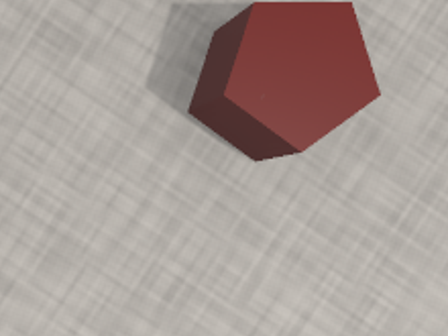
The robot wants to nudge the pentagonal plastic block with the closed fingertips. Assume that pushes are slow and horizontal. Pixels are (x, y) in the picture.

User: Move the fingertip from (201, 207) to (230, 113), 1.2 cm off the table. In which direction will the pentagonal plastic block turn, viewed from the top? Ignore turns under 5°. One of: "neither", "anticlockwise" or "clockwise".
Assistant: clockwise
